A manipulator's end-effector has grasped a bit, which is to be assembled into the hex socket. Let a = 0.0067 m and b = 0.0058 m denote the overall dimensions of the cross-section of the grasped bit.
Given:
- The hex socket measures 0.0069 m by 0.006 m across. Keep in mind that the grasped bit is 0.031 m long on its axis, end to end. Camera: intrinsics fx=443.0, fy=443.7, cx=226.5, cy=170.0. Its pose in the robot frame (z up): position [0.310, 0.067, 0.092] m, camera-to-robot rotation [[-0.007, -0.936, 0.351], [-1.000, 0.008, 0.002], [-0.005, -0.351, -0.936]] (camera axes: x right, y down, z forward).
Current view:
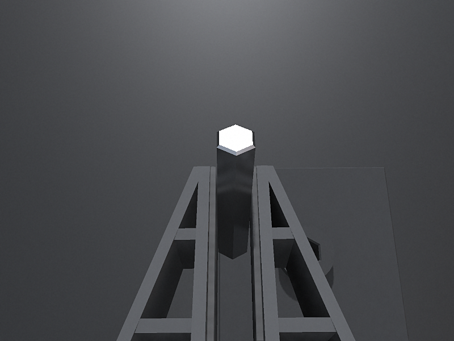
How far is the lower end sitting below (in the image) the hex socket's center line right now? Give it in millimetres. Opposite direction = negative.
2
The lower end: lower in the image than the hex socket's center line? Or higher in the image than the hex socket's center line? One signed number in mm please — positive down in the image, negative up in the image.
2
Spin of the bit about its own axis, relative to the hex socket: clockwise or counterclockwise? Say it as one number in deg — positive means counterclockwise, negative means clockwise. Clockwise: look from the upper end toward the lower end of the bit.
0.0
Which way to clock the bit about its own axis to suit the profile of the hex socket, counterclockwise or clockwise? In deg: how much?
0.0 degrees
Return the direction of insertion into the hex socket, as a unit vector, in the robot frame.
[0.00, 0.00, -1.00]
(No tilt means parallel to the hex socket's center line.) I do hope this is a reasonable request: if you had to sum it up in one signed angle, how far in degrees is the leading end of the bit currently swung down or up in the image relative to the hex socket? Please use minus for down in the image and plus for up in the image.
-20.7°
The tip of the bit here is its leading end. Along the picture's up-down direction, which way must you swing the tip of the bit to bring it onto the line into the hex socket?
Upward
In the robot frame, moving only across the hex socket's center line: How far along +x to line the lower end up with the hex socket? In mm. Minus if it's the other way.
1
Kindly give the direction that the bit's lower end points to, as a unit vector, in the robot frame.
[-0.35, 0.02, -0.94]
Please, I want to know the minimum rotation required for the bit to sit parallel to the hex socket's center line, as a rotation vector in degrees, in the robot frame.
[-1, -21, 0]
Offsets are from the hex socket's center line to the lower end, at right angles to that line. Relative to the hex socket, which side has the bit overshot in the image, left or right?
Left
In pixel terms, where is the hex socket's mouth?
(306, 252)
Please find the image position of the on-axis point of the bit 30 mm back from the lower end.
(235, 141)
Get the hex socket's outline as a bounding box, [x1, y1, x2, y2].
[293, 239, 319, 266]
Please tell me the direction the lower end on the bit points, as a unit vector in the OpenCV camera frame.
[-0.01, 0.66, 0.75]
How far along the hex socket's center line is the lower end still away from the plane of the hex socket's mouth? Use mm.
Unclear when looking along the axis: roughly 9 to 21 mm. A look from the side would help.
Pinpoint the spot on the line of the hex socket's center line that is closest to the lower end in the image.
(320, 238)
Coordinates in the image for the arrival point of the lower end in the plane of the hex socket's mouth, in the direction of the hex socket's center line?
(231, 259)
